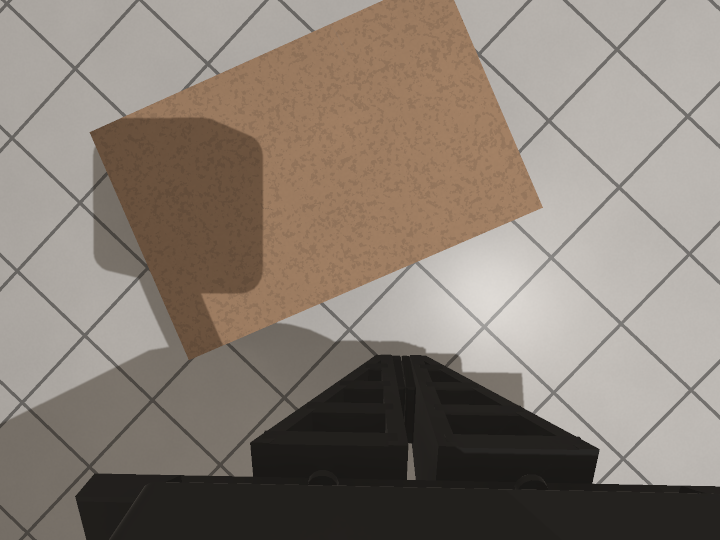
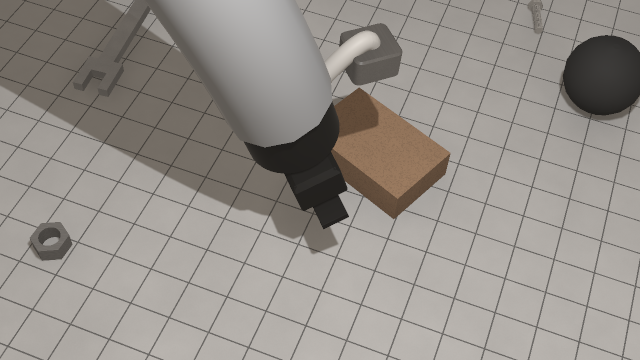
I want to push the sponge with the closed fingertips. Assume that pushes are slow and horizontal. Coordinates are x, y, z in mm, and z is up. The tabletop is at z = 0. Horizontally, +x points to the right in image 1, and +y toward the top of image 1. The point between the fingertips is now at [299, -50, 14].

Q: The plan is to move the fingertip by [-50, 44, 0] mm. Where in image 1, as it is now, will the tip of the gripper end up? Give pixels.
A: [234, 233]

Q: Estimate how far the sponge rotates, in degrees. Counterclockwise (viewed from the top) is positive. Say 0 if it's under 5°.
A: -34

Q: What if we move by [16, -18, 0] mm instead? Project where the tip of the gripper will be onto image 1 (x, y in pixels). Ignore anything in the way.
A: [453, 442]

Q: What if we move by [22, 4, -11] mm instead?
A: [463, 359]

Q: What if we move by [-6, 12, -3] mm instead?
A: [378, 340]

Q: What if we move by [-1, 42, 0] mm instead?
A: [397, 241]
